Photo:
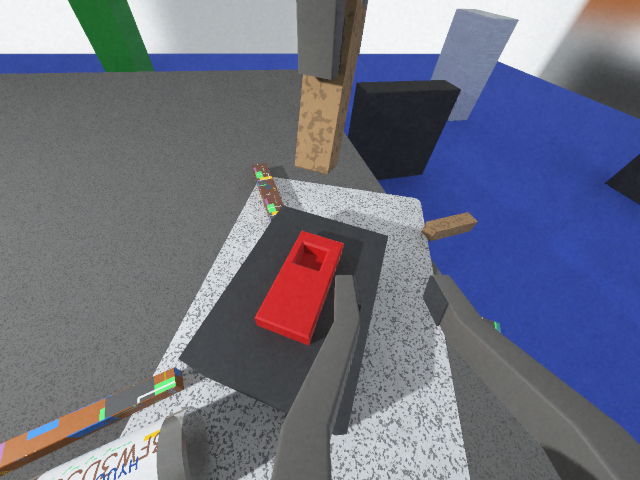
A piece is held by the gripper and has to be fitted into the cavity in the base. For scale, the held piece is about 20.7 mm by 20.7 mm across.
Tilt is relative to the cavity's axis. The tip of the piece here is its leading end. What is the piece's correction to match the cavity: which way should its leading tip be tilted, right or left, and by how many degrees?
Right, 5 degrees

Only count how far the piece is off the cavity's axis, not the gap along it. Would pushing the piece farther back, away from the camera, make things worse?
Yes

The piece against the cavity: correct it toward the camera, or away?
toward the camera

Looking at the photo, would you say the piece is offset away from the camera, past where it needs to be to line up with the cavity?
Yes

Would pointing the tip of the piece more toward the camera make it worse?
Yes

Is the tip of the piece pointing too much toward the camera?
Yes
